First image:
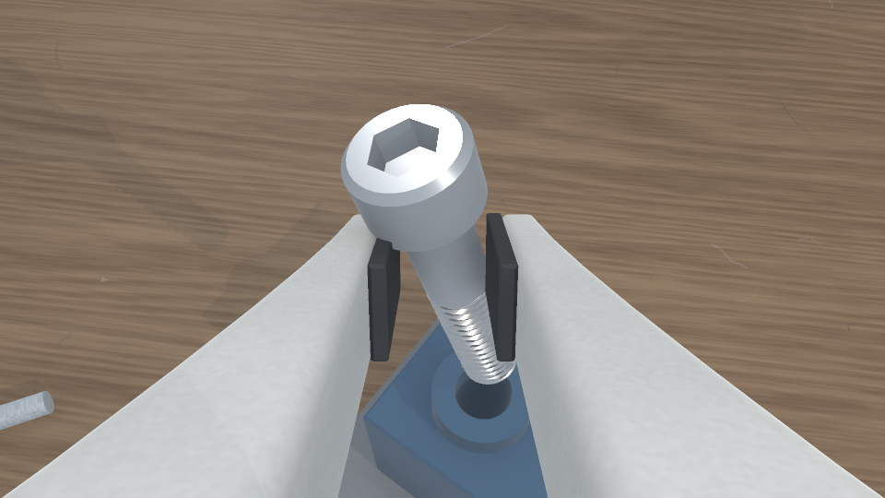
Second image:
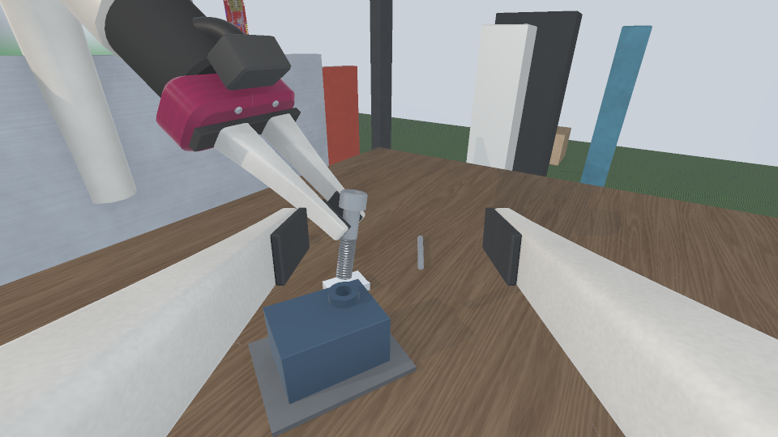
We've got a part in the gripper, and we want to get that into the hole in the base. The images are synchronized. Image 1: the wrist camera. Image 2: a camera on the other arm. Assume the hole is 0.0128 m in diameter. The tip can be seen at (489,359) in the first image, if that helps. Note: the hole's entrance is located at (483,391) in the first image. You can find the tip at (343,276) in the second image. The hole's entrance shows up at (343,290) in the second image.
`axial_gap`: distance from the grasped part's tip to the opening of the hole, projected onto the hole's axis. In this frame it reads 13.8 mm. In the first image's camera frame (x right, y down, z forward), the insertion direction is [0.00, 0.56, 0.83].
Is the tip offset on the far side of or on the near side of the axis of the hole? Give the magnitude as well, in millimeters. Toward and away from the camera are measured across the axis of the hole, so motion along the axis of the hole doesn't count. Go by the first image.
far side, 1.6 mm
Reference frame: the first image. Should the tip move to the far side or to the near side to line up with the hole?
near side
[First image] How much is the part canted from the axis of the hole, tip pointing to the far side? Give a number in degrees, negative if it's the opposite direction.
0
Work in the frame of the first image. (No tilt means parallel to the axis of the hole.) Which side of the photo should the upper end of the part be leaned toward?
The right.
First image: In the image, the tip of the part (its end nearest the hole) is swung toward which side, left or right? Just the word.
right
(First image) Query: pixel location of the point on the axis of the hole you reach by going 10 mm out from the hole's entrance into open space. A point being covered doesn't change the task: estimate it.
(485,373)
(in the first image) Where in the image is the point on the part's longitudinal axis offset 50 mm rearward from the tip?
(428,208)
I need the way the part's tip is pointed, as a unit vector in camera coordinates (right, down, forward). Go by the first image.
[0.24, 0.57, 0.78]
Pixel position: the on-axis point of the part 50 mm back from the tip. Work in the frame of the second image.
(351,210)
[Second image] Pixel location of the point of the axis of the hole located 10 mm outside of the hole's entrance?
(342,279)
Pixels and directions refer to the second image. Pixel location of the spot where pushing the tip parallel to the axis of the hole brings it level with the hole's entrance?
(344,291)
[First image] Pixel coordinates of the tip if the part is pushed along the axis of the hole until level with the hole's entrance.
(486,385)
